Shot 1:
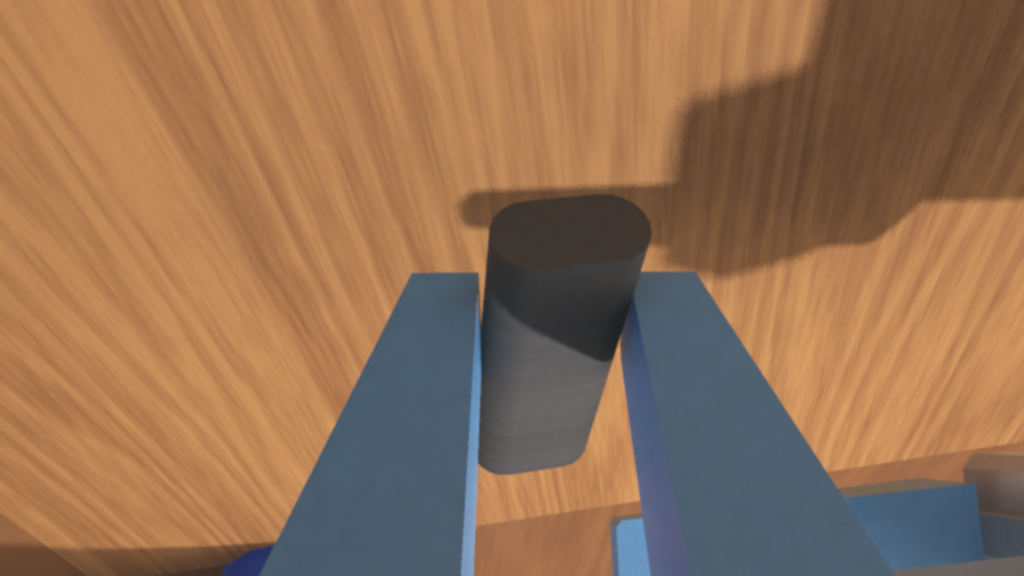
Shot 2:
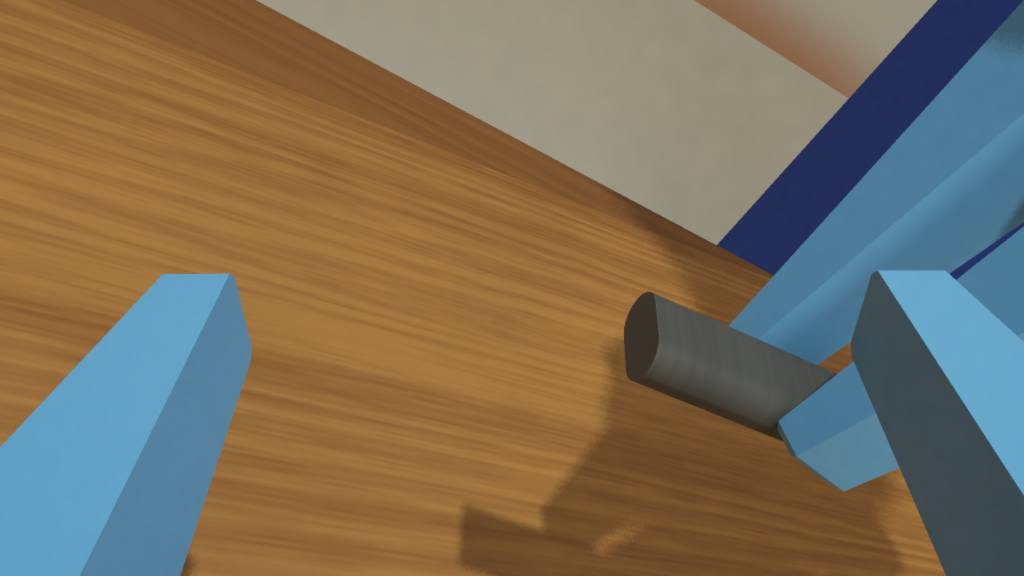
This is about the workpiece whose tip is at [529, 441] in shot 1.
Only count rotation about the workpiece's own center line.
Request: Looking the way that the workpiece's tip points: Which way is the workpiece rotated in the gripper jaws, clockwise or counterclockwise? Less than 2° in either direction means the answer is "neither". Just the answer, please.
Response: counterclockwise
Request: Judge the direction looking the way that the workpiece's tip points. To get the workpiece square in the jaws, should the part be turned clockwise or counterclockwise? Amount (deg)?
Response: 11° clockwise
